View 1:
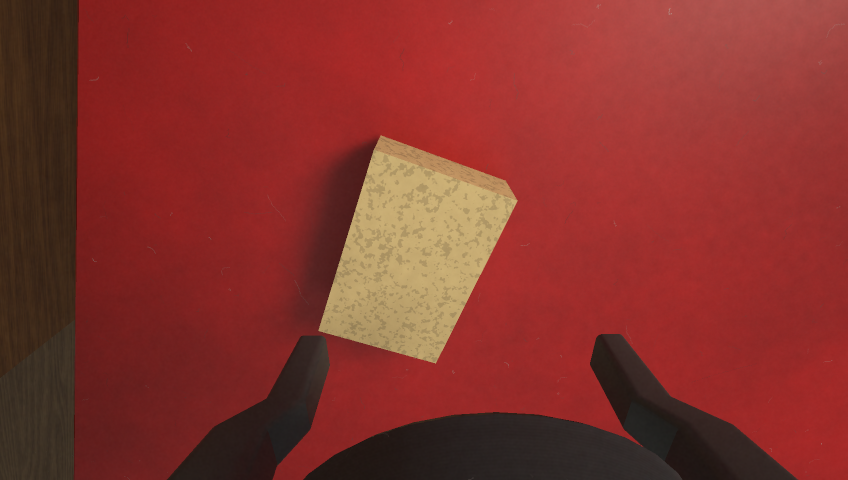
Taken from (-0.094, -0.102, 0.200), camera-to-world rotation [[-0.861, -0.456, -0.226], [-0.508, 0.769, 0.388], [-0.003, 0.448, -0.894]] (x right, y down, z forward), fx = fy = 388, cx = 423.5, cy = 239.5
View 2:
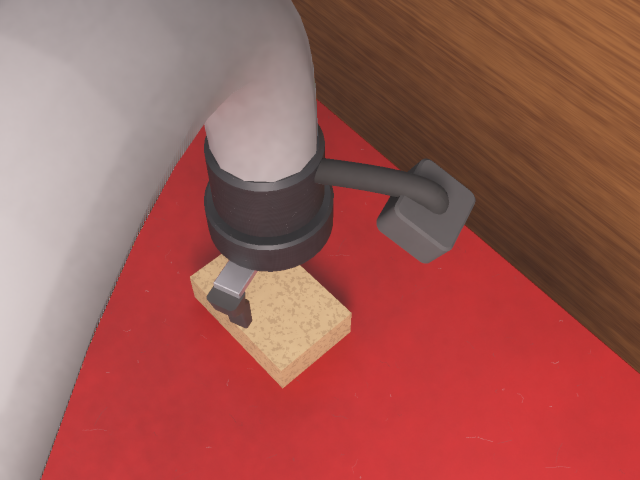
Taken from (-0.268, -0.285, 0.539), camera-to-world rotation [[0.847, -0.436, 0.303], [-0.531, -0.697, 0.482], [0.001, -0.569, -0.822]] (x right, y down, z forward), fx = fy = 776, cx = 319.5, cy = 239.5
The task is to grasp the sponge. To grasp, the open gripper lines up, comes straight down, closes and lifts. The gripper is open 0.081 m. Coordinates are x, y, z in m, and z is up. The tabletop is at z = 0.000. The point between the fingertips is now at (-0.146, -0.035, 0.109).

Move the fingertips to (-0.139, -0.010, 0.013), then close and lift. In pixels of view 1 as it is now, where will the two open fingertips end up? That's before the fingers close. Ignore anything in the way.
(336, 254) and (484, 253)

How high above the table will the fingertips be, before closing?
0.013 m

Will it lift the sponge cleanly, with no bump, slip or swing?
Yes.
